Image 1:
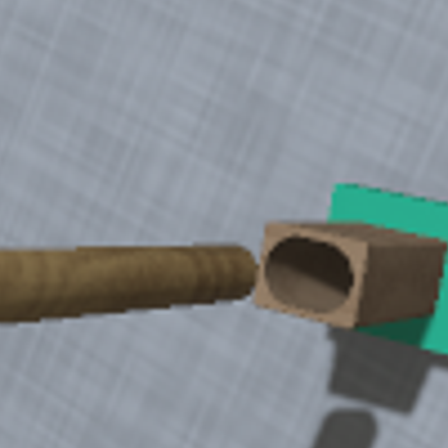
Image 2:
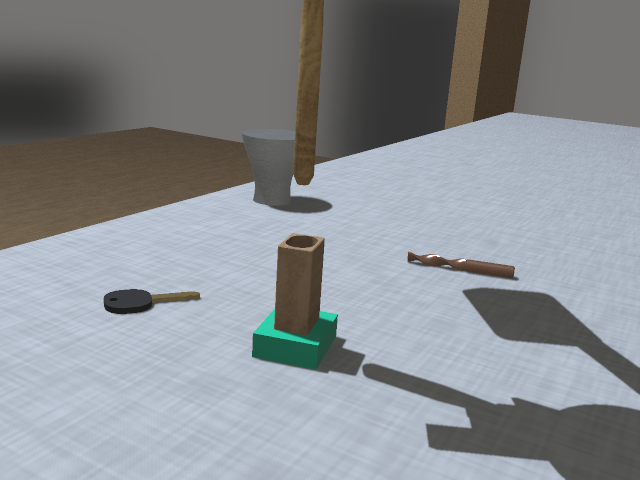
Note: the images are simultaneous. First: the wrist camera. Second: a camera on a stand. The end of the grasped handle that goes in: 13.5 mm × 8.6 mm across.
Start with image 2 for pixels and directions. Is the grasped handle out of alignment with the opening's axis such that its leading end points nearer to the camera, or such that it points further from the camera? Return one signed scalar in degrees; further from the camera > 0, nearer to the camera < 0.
0.0

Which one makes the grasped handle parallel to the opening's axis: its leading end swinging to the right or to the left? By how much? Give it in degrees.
0.0 deg

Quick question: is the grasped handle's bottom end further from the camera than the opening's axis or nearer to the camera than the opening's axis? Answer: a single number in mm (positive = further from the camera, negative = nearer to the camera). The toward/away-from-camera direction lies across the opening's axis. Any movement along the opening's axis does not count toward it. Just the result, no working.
+0.3

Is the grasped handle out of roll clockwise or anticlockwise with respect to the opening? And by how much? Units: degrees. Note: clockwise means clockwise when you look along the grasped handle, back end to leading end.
18.1 deg anticlockwise
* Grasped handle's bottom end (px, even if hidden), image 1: (233, 273)
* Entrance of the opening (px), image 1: (308, 274)
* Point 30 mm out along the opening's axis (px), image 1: (217, 281)
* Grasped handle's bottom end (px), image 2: (303, 183)
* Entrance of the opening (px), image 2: (301, 241)
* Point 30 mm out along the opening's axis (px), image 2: (305, 173)
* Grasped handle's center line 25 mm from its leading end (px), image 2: (306, 123)
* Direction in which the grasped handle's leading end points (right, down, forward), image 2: [-0.06, 0.95, 0.31]
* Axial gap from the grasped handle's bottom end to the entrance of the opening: 25.7 mm
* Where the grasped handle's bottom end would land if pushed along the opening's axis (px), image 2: (299, 241)
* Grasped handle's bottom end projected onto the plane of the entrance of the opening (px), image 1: (309, 268)

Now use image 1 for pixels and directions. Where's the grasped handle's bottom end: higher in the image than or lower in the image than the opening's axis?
Higher
